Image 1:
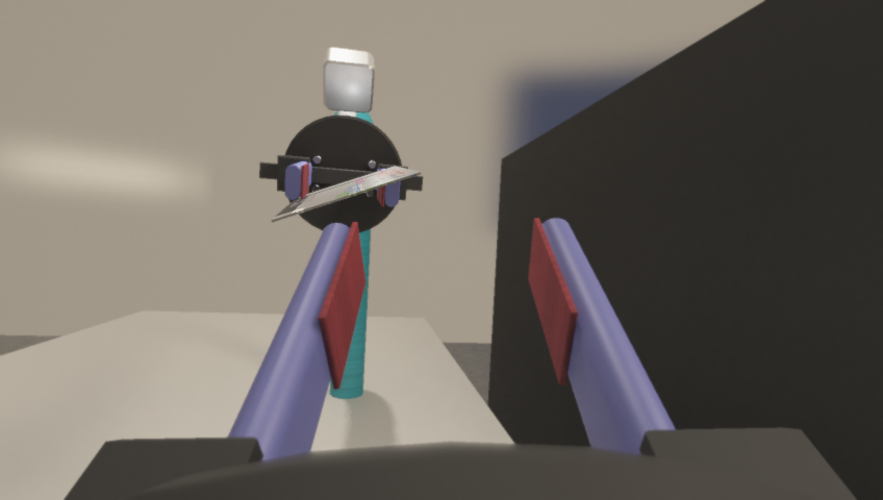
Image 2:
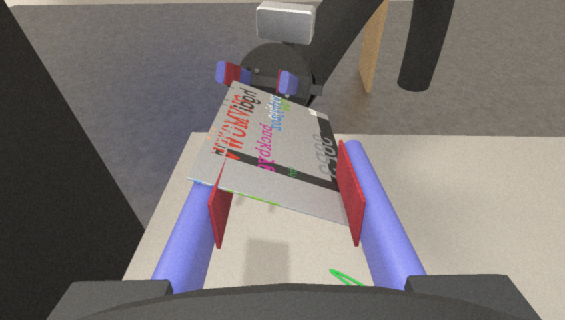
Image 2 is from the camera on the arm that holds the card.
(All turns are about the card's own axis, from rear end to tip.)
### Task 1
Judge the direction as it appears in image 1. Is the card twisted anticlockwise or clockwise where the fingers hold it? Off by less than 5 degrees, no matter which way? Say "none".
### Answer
anticlockwise
